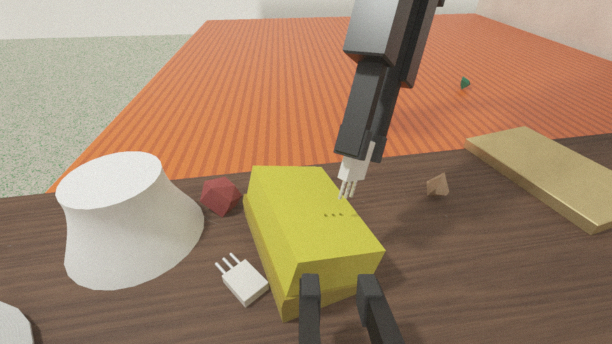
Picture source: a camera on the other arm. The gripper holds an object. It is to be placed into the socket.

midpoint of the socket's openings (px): [334, 214]
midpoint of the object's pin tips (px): [345, 197]
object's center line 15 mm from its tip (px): [352, 173]
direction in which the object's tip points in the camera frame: [-0.23, 0.92, 0.31]
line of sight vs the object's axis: 69°
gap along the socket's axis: 10.8 mm
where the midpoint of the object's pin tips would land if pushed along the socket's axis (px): [339, 212]
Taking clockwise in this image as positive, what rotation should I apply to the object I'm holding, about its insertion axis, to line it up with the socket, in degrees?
+17°
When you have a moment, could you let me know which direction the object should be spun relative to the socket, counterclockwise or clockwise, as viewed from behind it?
Clockwise
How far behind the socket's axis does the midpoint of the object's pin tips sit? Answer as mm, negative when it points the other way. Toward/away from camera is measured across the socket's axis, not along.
4.4
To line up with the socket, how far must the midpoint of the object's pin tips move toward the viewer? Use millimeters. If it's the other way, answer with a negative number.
4.4
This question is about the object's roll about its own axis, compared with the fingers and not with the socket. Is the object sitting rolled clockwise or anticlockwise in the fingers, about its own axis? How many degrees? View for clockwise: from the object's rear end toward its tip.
clockwise, 12°
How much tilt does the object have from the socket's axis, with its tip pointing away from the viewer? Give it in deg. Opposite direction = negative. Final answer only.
-11
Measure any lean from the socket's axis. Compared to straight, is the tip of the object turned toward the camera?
Yes
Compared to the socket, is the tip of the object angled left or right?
Right.
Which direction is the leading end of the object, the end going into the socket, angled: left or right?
right
